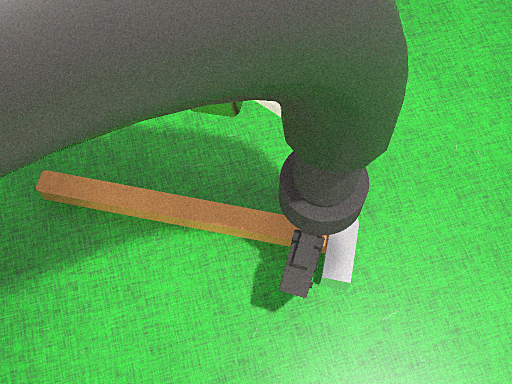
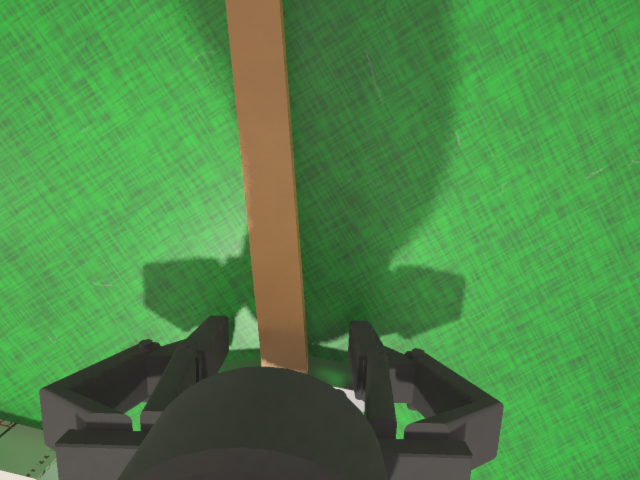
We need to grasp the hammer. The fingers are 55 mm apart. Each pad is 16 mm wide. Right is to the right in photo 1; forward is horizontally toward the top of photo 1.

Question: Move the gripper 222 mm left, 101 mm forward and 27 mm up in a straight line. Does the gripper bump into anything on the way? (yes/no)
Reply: yes
